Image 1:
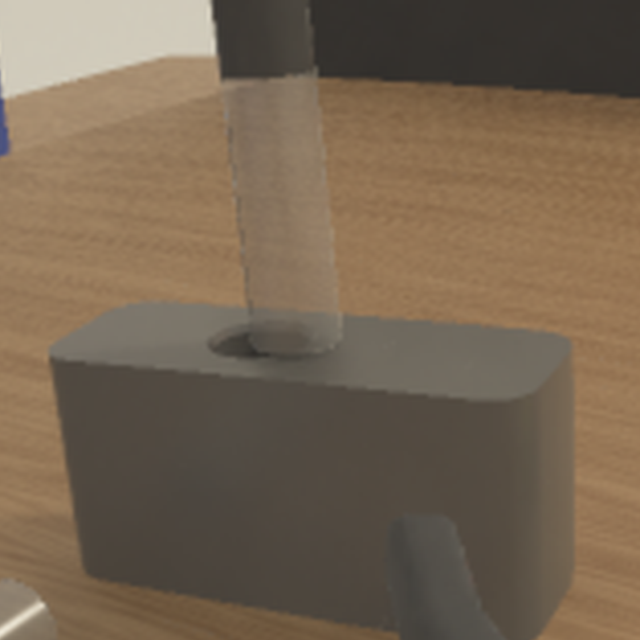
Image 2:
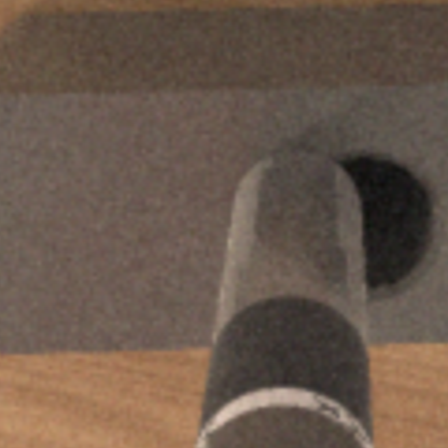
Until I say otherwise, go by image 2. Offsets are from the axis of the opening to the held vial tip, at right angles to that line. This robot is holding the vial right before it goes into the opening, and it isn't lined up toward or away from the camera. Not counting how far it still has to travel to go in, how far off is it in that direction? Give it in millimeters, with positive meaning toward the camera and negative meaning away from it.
+2.3 mm
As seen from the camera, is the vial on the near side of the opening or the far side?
near
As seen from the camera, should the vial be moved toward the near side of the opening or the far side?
far
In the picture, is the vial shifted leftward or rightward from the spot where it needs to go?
It's shifted leftward.
